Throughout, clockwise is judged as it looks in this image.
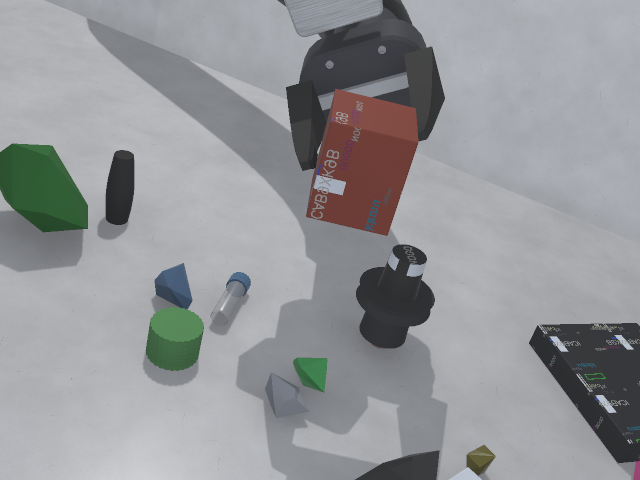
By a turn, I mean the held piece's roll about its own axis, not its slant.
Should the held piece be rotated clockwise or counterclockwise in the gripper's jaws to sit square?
Counterclockwise

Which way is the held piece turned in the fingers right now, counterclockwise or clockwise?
Clockwise

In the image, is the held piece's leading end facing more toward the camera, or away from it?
Toward
